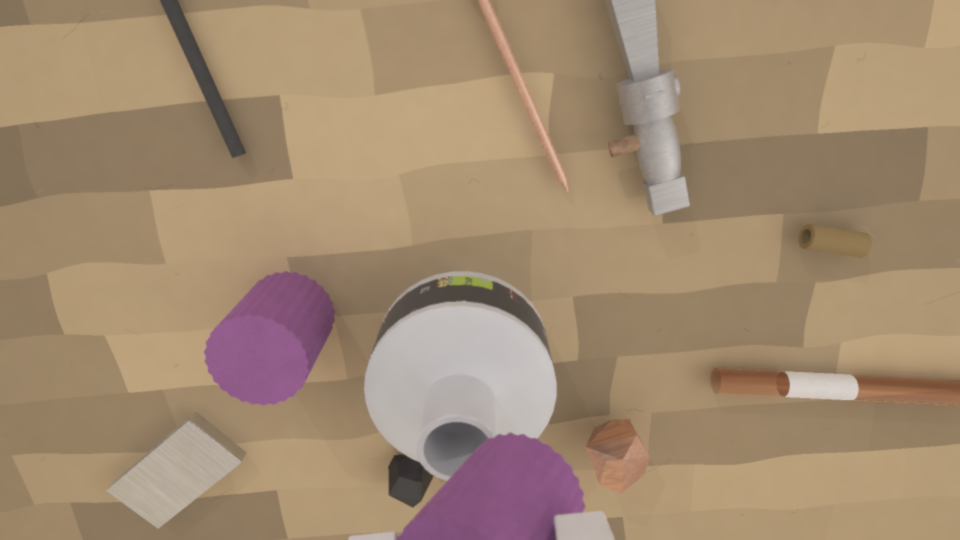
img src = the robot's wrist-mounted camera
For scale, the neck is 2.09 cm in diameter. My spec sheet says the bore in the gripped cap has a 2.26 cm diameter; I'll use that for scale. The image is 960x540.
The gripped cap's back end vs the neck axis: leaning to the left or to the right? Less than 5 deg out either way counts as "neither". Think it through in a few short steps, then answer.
Leading end at (524, 490)
10 mm back along its center line: (506, 516)
If it were straight, that would be at (528, 524)
The difference has a component of 21.0 px to the left
At about 4.68 px/mm, that's 21.0 / 4.68 = 4.5 mm
Its back end leans asin(4.5 / 10) = 27° that way, so its leading end points to the right
Answer: Left
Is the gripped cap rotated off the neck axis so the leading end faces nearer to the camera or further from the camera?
Further
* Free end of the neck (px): (457, 450)
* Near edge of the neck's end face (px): (455, 416)
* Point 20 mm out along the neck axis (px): (454, 509)
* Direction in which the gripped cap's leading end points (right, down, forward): [0.45, -0.23, 0.86]
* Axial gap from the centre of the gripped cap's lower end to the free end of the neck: 14.2 mm
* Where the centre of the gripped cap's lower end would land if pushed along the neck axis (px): (520, 449)
